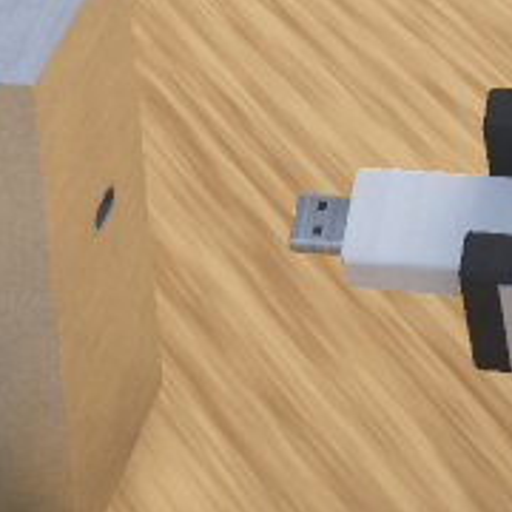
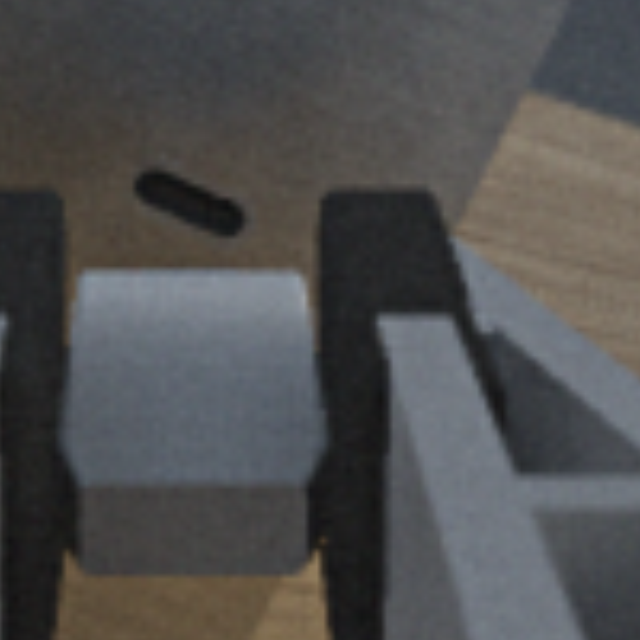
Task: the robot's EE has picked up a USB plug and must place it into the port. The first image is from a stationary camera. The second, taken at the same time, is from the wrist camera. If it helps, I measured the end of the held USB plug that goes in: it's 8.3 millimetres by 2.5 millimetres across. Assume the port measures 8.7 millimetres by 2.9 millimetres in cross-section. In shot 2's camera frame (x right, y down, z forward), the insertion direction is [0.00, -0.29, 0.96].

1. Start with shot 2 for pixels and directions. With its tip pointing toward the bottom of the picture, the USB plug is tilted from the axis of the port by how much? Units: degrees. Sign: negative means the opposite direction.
0
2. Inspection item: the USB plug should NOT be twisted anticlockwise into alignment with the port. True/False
True
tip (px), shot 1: [294, 222]
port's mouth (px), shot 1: [104, 208]
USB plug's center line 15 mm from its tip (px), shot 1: [417, 231]
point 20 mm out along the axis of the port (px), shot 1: [262, 219]
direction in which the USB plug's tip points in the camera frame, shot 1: [-0.94, -0.03, 0.34]
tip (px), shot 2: [190, 287]
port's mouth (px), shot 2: [190, 203]
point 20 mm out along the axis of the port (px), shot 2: [190, 272]
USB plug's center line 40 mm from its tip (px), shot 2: [192, 488]
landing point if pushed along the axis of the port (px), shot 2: [189, 203]
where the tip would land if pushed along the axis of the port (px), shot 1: [104, 208]
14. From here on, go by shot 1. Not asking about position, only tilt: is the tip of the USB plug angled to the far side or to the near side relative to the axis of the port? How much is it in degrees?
0 degrees
